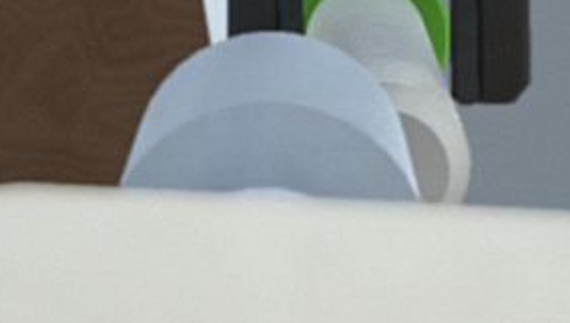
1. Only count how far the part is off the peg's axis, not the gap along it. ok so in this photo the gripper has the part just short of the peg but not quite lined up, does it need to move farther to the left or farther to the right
farther to the right

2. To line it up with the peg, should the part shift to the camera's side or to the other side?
the other side

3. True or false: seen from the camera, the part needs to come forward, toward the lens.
False

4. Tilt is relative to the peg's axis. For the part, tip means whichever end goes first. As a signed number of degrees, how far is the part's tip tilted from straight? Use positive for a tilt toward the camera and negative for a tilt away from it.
+2.7°

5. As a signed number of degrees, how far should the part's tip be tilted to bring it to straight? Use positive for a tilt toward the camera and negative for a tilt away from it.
-2.7°
